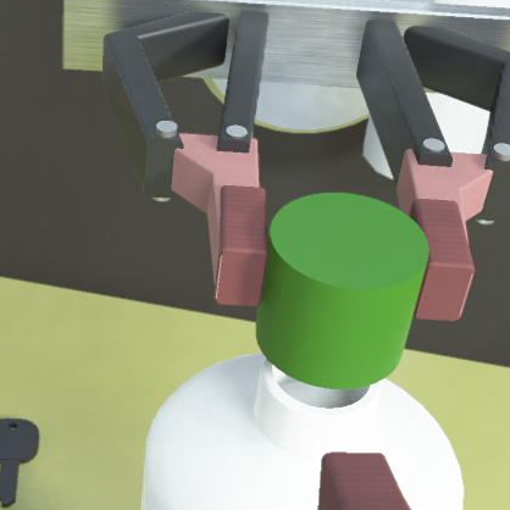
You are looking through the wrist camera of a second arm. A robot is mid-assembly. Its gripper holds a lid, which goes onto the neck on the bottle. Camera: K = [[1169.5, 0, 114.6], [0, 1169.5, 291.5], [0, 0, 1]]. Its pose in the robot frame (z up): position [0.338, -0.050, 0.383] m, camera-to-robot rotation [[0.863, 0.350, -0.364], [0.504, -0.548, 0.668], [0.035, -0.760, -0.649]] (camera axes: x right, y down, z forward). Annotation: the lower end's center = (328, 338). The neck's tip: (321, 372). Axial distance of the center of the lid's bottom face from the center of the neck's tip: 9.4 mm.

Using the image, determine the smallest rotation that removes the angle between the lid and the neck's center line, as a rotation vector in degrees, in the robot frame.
[0, 0, 0]

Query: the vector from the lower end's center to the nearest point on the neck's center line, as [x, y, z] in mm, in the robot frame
[0.2, -0.4, 0.0]

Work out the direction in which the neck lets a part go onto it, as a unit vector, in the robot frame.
[0.00, 0.00, -1.00]

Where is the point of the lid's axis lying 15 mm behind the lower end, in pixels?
(340, 282)

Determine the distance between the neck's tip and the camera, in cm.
24.9 cm

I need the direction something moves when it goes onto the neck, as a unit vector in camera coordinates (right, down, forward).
[-0.03, 0.76, 0.65]

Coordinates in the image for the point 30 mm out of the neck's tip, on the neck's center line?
(344, 261)

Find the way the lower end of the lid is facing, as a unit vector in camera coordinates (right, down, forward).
[-0.03, 0.76, 0.65]

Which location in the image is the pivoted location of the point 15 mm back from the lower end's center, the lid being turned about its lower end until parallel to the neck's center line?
(339, 282)

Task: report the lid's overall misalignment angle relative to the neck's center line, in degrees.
0
